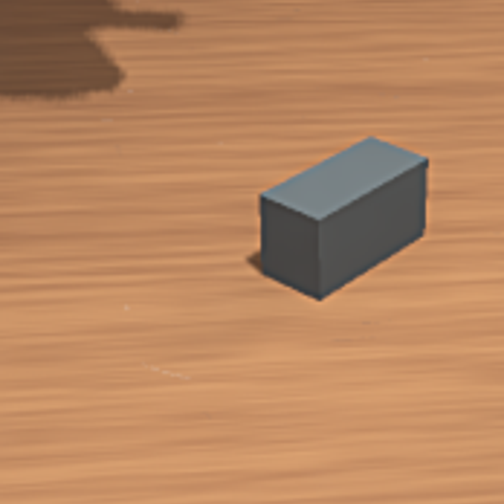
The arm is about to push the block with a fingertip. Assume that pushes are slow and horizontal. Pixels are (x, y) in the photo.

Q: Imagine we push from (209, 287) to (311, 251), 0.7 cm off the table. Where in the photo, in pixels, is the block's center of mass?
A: (345, 215)

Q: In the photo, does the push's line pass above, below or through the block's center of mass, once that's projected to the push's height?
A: Through it

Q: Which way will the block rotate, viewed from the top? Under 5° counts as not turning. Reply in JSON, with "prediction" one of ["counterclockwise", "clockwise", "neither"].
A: {"prediction": "neither"}
